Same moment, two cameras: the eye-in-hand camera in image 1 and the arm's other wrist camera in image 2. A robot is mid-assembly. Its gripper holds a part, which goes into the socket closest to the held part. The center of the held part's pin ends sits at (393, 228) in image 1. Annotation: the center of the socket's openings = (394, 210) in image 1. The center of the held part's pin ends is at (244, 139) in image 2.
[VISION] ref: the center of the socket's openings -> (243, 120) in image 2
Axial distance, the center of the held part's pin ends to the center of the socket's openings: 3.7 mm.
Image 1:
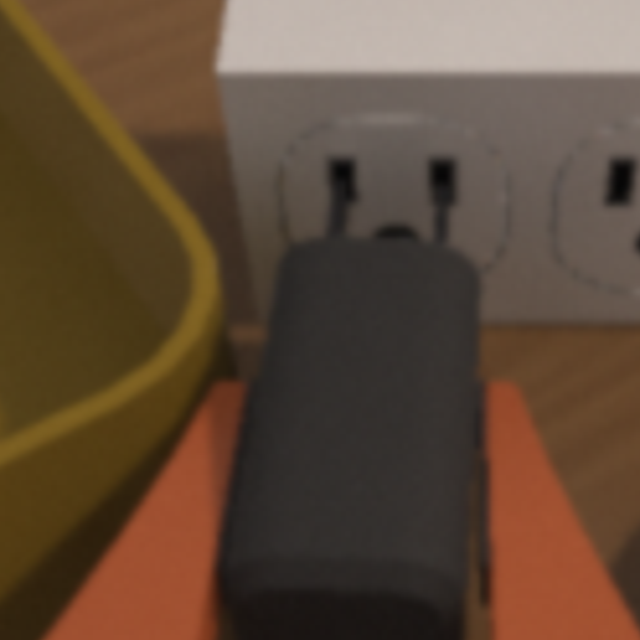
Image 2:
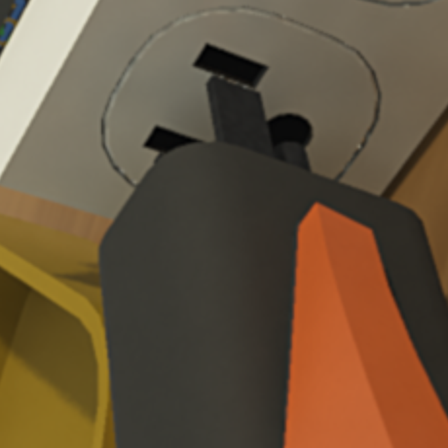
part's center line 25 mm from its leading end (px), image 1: (377, 383)
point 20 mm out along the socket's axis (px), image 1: (390, 329)
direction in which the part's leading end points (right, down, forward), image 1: [0.04, -0.79, 0.61]
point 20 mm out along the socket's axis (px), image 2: (271, 233)
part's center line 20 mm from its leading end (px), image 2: (268, 261)
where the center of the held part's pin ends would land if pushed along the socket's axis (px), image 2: (239, 119)
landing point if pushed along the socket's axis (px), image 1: (394, 207)
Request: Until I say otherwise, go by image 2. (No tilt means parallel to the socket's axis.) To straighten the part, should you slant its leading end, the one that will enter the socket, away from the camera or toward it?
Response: away
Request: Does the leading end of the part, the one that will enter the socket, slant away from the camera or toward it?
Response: toward
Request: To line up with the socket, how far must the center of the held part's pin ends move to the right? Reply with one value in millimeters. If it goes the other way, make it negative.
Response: 0.4
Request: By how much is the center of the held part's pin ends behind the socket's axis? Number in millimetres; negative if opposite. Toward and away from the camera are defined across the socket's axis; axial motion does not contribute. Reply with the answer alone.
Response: -0.3
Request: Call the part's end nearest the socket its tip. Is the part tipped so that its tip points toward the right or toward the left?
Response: Its tip points toward the right.
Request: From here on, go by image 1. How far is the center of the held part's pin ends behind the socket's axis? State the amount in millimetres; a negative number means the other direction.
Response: -0.5
